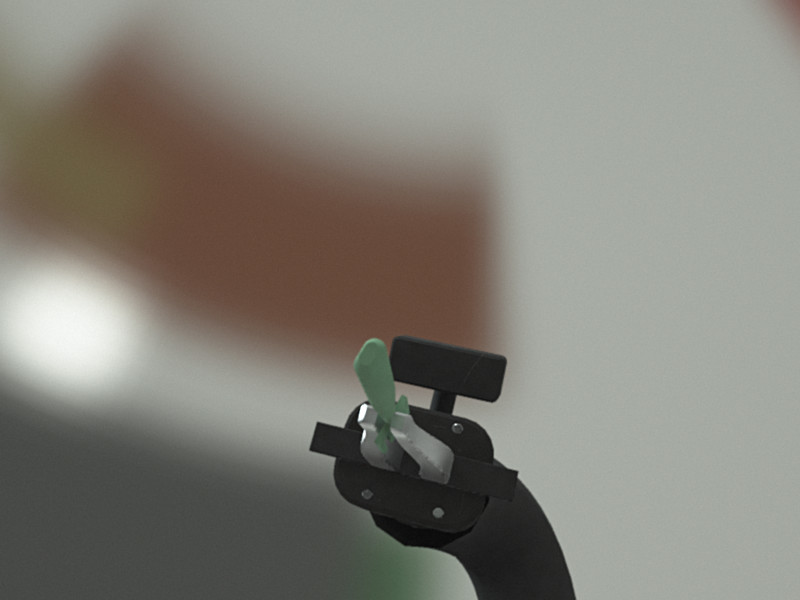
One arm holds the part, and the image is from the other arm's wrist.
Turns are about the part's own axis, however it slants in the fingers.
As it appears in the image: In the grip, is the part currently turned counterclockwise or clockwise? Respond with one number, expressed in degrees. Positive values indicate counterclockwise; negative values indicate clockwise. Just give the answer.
-17

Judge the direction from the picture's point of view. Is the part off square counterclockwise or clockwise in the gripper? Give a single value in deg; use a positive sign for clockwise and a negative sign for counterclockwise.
17

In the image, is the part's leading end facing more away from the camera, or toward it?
toward

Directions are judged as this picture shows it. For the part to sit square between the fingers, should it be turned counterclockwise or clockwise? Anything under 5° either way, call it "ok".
counterclockwise
